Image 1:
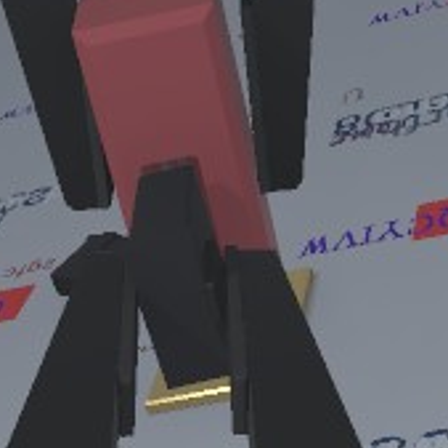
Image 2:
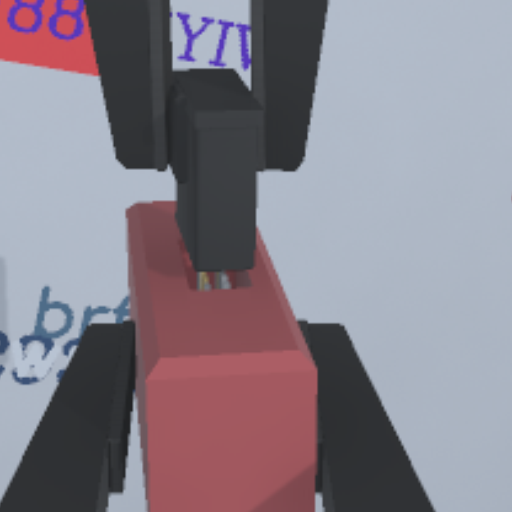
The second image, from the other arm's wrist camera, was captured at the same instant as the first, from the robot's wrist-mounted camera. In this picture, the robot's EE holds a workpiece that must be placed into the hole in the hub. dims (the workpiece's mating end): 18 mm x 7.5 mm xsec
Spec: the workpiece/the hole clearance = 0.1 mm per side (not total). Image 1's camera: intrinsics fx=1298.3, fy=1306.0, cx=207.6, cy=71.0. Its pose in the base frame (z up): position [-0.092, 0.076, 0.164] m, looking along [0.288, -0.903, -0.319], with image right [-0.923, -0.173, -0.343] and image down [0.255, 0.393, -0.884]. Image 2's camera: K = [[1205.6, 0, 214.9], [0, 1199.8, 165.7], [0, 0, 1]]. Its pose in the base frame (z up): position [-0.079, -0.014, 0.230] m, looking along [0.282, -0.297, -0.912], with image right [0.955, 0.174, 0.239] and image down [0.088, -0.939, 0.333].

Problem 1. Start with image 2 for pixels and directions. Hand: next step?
Turn the workpiece 3° clockwise, as seen from its rear end. Then guide it straight in.

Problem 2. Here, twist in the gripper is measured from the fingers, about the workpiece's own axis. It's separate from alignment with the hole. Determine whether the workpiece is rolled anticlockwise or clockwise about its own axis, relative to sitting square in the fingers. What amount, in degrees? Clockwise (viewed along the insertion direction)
16° anticlockwise
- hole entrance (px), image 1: (183, 220)
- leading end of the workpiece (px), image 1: (183, 229)
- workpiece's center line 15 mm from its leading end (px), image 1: (179, 288)
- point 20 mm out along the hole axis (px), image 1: (182, 303)
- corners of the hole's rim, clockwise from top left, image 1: (139, 166), (197, 154), (226, 273), (170, 284)
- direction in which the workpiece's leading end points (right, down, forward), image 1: [0.02, -0.36, 0.93]
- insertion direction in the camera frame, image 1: [-0.01, -0.39, 0.92]
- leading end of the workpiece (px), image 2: (213, 243)
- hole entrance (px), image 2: (213, 261)
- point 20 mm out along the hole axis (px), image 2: (211, 110)
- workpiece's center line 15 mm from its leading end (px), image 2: (215, 131)
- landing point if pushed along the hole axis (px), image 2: (213, 261)
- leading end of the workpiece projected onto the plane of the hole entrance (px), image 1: (183, 220)
